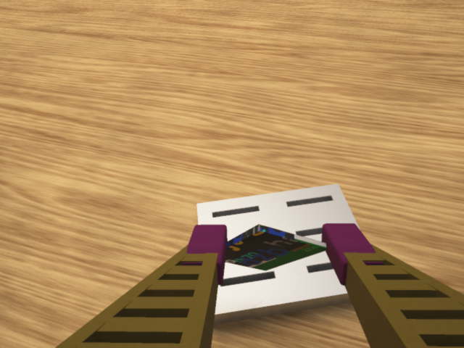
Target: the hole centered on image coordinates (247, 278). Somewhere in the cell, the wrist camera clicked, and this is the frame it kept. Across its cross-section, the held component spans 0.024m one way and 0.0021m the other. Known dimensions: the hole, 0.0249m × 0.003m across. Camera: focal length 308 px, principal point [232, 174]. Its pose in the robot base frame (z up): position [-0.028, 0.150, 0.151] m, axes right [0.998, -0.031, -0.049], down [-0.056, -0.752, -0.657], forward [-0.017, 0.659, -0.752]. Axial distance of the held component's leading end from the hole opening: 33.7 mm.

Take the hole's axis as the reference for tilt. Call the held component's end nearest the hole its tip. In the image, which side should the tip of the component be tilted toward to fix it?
Right

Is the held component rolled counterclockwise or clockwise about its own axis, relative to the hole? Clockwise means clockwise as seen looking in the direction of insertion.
Clockwise

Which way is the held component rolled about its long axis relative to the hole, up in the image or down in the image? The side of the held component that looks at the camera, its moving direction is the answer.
Up

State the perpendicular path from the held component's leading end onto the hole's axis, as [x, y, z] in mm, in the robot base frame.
[3.8, 7.6, 0.0]

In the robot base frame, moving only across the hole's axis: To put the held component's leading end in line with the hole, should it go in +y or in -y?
+y

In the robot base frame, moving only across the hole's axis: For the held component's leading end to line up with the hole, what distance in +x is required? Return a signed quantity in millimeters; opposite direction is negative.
4

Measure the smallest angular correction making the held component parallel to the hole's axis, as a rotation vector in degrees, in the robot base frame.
[-12, -32, 0]

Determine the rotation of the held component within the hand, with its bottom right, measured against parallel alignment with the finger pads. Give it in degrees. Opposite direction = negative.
-32

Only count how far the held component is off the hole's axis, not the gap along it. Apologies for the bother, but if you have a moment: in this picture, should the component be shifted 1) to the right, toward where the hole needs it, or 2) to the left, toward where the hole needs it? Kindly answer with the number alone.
1

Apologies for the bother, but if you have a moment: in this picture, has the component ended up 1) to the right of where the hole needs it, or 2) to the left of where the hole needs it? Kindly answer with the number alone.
2

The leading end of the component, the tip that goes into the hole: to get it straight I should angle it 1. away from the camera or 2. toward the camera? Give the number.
2

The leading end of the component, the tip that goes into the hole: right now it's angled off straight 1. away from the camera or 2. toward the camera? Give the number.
1

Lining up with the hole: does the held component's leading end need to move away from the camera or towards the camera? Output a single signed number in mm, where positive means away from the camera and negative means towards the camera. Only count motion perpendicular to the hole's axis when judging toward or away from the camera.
8

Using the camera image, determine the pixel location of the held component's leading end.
[237, 262]

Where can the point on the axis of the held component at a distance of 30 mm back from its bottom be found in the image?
[290, 239]

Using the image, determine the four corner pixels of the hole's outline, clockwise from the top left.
[220, 279], [273, 271], [275, 277], [220, 286]

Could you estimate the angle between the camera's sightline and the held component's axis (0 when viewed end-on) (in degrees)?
33 degrees

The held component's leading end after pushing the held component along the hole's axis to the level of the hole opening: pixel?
[240, 296]

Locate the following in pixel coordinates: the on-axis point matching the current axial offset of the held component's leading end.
[246, 242]

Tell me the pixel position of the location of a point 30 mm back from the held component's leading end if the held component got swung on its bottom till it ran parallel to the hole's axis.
[233, 215]
